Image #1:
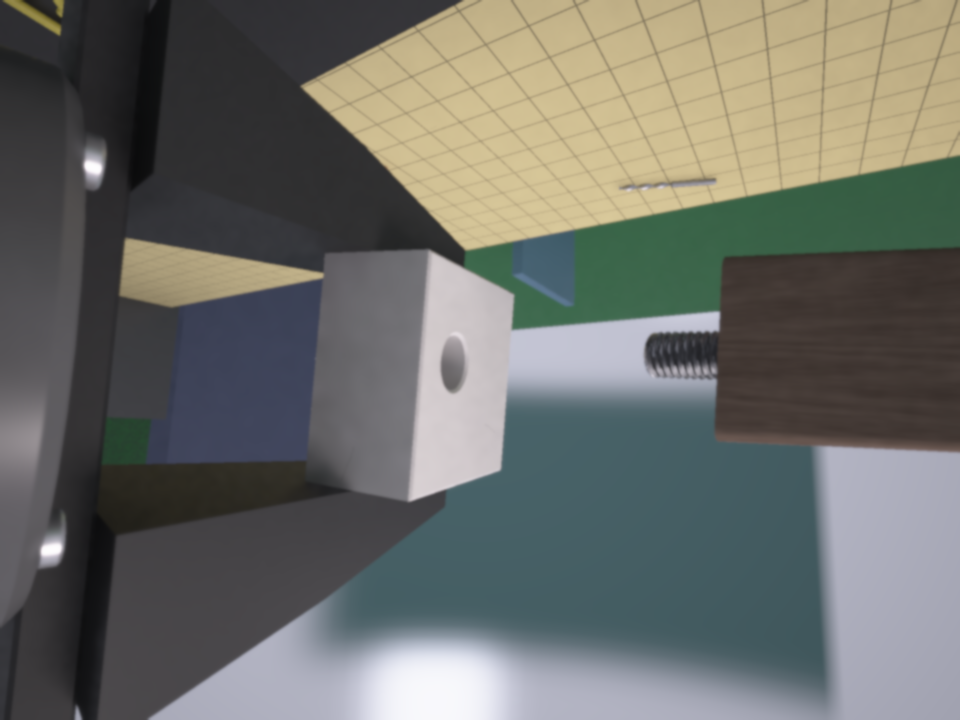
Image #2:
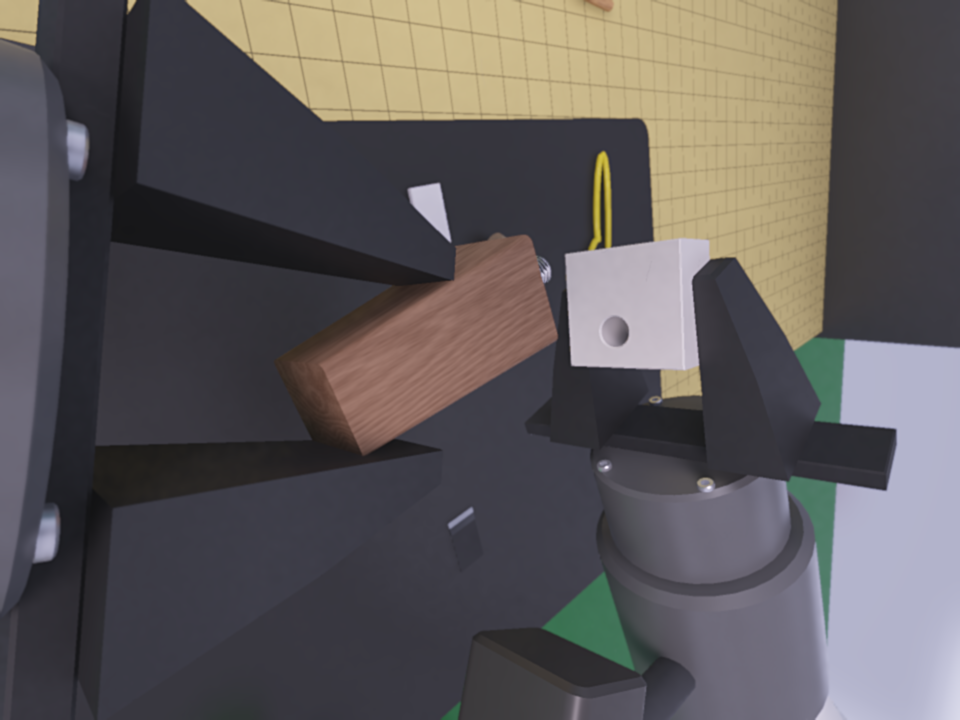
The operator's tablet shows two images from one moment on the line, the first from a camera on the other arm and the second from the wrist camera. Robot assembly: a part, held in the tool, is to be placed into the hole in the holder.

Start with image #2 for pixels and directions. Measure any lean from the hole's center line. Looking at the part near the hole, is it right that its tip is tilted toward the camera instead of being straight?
Yes
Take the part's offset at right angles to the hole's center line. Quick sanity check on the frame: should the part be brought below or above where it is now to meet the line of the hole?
Below
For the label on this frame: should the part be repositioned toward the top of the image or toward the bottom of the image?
Bottom
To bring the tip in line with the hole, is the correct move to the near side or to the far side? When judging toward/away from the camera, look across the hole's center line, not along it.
near side
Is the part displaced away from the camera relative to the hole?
Yes
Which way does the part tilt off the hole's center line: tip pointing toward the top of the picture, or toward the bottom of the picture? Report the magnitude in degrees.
up, 20°
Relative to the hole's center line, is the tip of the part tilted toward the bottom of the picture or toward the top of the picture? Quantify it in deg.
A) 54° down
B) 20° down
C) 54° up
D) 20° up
D
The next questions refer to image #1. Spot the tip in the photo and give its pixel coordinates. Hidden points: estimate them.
[653, 354]
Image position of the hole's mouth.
[455, 362]
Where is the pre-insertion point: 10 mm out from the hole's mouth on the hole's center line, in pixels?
[513, 366]
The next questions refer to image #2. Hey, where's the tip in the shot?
[538, 270]
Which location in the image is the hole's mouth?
[614, 332]
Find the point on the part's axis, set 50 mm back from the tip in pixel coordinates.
[392, 360]
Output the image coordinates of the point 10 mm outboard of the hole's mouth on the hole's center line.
[595, 335]
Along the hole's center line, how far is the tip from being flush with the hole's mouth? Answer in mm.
28 mm
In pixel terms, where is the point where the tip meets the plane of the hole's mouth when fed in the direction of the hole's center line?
[598, 269]
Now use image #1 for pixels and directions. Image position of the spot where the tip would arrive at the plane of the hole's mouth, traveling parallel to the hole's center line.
[500, 347]
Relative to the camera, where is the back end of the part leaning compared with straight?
Toward the camera
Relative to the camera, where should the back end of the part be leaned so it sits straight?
Away from the camera
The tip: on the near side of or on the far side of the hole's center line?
far side
